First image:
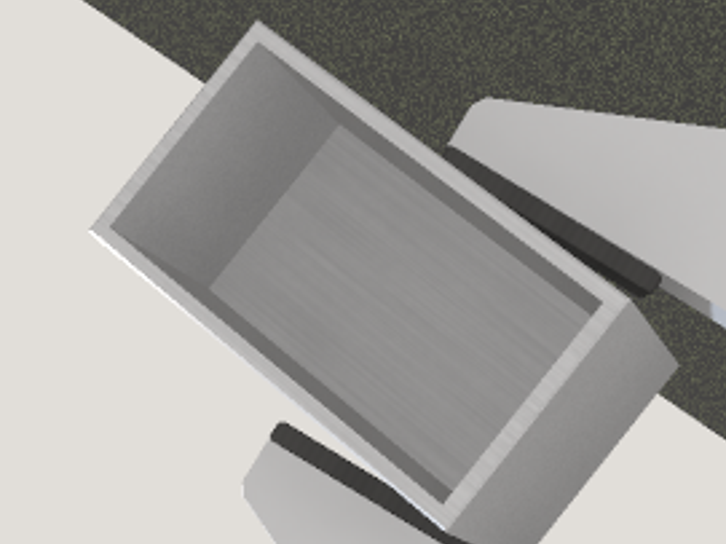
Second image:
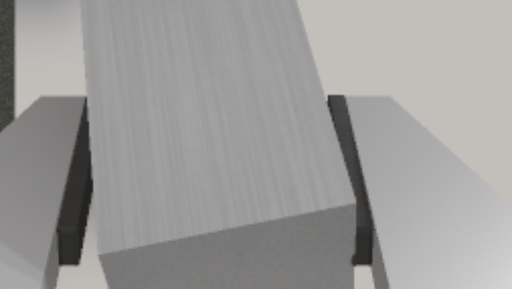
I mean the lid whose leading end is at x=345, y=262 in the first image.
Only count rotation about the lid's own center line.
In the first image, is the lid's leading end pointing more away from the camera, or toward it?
toward

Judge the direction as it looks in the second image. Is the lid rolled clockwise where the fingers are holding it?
no
